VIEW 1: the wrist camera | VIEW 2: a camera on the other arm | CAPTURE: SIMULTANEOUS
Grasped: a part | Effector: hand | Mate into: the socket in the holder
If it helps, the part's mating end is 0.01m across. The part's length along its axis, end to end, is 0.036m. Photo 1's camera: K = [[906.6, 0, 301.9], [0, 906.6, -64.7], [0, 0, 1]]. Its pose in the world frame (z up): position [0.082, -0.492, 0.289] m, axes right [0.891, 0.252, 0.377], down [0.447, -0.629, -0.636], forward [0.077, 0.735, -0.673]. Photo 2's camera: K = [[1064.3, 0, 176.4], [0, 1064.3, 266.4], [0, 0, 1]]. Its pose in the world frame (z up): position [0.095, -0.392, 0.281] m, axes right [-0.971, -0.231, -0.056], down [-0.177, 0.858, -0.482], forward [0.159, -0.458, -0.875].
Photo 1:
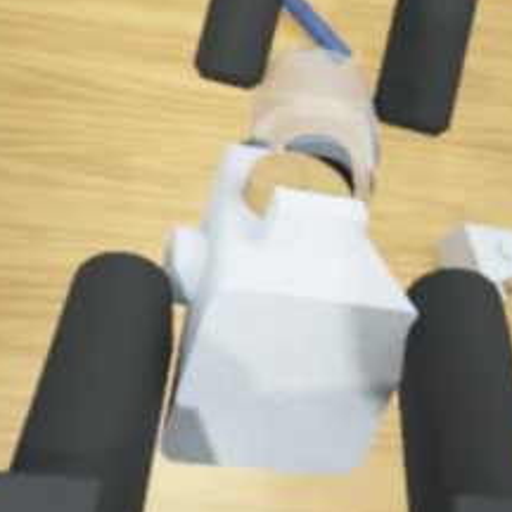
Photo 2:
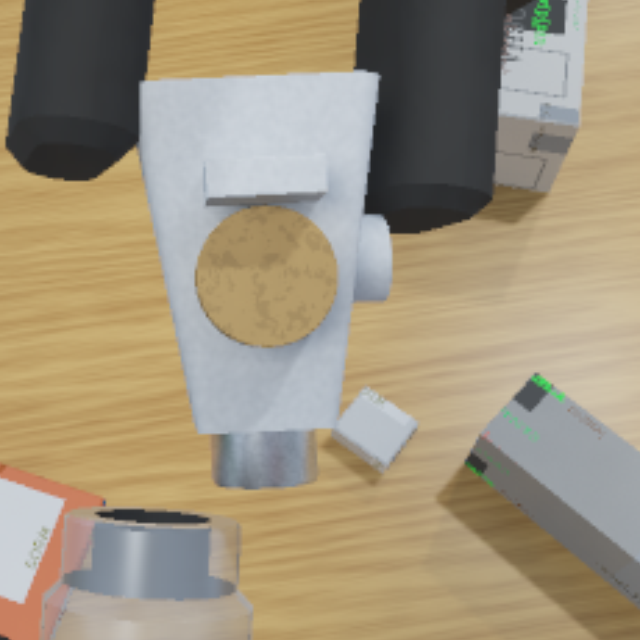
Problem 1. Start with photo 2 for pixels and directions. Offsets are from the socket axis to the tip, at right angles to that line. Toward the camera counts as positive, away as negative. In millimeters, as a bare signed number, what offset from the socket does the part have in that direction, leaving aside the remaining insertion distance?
4
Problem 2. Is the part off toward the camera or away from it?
toward
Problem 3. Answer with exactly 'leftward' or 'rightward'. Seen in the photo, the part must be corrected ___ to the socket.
leftward
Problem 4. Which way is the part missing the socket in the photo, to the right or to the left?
It's missing it to the right.
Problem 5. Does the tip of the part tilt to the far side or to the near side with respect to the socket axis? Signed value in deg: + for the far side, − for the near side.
3
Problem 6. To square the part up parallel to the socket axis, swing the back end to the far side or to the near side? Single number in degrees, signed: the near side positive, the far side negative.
-3
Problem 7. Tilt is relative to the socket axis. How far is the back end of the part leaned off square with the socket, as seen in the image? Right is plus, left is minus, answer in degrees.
-6°
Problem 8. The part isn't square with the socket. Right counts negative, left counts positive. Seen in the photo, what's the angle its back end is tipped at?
6°
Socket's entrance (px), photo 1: (315, 187)
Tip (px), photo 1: (255, 167)
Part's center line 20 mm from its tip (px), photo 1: (272, 274)
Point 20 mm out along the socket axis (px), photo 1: (322, 294)
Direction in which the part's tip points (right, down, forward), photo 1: [-0.15, -0.39, 0.91]
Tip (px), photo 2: (265, 481)
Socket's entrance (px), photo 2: (153, 516)
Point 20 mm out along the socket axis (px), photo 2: (165, 312)
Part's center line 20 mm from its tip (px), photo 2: (254, 269)
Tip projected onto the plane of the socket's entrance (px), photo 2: (263, 528)
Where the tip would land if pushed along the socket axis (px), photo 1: (255, 148)
